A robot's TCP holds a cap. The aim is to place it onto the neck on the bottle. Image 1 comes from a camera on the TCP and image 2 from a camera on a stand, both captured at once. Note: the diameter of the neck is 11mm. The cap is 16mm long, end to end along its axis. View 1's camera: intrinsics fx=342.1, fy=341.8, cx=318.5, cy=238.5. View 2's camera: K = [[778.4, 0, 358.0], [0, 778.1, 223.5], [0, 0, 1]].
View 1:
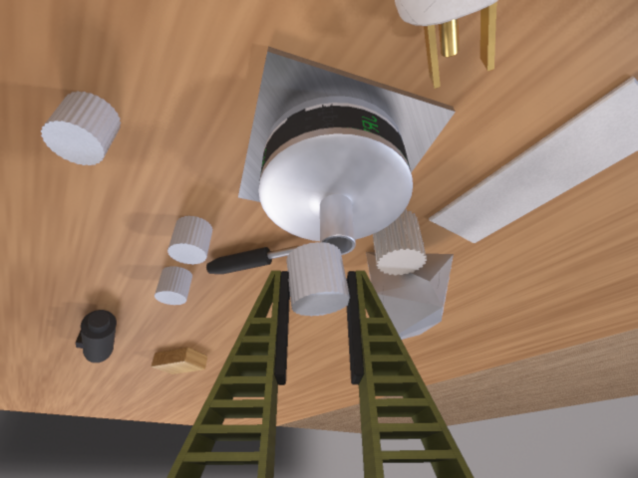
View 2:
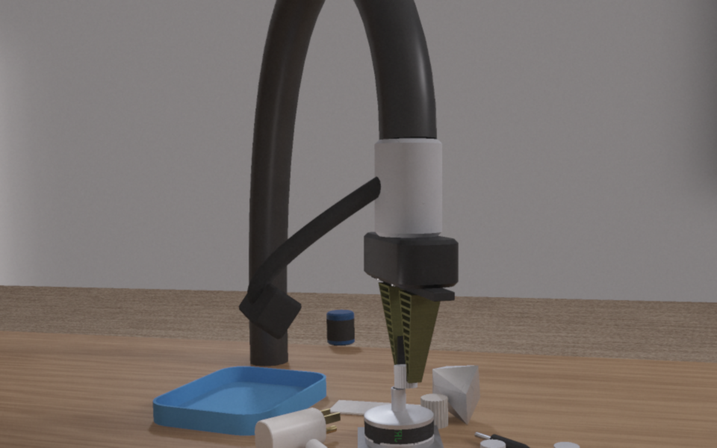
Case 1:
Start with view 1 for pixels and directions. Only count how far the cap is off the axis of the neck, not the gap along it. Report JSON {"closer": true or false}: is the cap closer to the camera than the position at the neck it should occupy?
{"closer": false}
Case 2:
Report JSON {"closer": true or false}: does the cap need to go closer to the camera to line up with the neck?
{"closer": true}
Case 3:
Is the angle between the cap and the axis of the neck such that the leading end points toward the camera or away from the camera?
toward
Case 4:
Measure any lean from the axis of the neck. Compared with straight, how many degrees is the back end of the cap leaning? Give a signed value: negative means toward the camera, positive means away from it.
+3°
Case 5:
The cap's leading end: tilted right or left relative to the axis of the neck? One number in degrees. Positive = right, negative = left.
-7
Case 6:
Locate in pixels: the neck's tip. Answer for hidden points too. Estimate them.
(337, 245)
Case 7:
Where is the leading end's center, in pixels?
(313, 257)
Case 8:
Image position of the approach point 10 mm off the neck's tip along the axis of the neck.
(339, 273)
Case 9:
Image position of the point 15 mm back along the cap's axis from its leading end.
(320, 301)
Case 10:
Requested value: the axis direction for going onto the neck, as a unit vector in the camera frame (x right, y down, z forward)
[-0.01, -0.80, 0.59]
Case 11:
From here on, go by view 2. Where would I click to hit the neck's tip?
(398, 387)
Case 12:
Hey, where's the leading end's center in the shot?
(405, 387)
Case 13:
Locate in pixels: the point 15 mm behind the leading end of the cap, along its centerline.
(405, 366)
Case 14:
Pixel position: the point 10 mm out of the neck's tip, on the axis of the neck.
(398, 374)
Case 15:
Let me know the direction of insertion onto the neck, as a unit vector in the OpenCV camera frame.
[0.02, 1.00, 0.06]
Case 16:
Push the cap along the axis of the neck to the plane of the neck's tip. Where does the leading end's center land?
(405, 389)
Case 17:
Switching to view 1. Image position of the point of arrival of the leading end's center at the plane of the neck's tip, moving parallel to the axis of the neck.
(313, 251)
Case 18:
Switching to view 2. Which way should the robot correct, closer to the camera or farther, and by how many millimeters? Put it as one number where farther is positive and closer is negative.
+6 mm
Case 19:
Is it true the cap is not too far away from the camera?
Yes
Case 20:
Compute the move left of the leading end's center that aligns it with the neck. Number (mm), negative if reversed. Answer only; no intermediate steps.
+6
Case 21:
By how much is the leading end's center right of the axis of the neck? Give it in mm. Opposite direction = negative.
+6
